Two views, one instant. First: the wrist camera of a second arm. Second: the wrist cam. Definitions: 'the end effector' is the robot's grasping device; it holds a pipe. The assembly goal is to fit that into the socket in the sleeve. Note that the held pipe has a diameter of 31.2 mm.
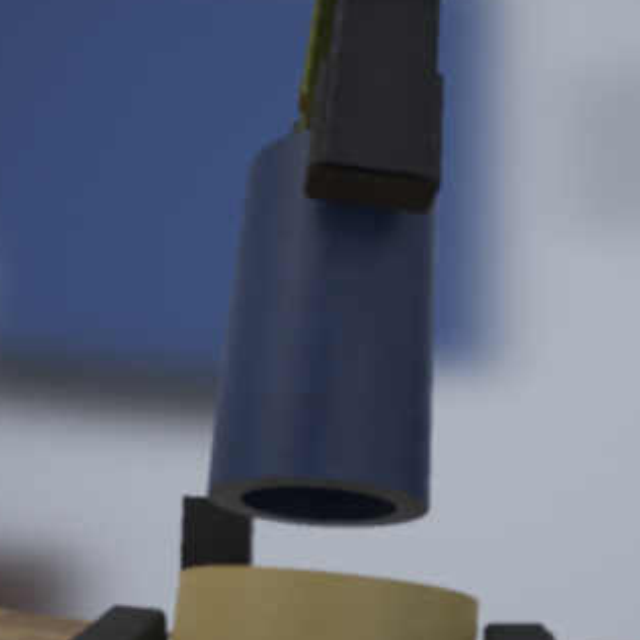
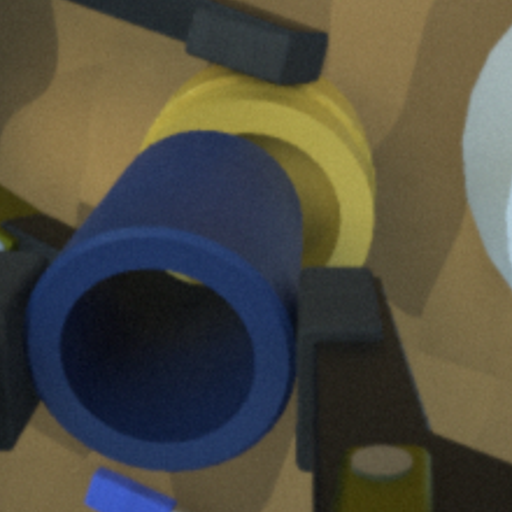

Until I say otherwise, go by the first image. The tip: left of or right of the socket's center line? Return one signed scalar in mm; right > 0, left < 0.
-2.6
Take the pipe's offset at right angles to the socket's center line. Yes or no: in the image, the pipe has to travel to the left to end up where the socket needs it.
No
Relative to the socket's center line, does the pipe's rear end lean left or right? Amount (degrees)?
2° left
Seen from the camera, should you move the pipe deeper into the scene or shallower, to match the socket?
Deeper
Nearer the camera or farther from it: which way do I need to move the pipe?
Farther from it.
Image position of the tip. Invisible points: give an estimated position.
(318, 505)
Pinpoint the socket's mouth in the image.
(328, 594)
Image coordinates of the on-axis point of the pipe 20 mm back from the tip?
(327, 372)
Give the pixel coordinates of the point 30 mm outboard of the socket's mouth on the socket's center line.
(346, 399)
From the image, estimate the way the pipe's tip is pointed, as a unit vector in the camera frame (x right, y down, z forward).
[-0.02, 0.91, -0.42]
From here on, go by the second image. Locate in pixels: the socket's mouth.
(249, 219)
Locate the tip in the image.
(206, 222)
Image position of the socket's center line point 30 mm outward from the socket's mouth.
(237, 285)
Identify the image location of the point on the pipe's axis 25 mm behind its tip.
(187, 274)
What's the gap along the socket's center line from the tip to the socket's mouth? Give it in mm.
11.4 mm
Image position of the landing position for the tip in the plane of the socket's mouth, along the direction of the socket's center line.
(212, 201)
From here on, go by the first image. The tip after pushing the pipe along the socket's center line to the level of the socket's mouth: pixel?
(310, 586)
